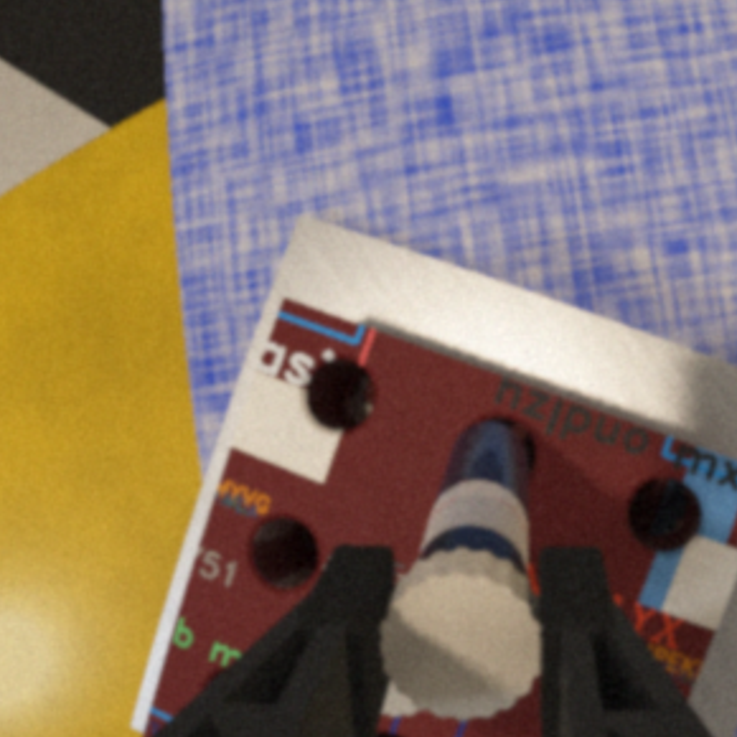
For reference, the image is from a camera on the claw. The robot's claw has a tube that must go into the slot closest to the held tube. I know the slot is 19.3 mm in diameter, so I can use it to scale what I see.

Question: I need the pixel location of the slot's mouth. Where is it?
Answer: (498, 454)
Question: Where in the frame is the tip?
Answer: (488, 458)
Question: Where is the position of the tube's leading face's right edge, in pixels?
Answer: (522, 457)
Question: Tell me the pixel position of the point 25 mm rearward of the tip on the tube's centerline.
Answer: (484, 488)
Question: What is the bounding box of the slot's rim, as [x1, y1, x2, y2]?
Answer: [461, 416, 536, 492]
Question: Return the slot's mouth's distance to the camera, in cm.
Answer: 24.6 cm
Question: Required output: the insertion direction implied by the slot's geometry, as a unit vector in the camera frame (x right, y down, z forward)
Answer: [0.08, 0.04, 1.00]
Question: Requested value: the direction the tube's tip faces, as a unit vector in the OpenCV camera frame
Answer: [0.00, -0.20, 0.98]
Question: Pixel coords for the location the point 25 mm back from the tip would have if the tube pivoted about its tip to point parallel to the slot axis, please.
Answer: (473, 460)
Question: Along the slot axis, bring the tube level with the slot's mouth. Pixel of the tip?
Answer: (498, 456)
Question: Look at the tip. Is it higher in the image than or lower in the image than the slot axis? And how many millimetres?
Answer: lower, 0.5 mm
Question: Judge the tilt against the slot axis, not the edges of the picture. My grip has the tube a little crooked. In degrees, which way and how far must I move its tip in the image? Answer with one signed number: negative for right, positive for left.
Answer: -4.6°
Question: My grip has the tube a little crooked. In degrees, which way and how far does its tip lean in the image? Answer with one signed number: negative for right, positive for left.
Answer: 4.6°
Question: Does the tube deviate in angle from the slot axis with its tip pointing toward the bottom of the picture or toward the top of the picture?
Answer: up
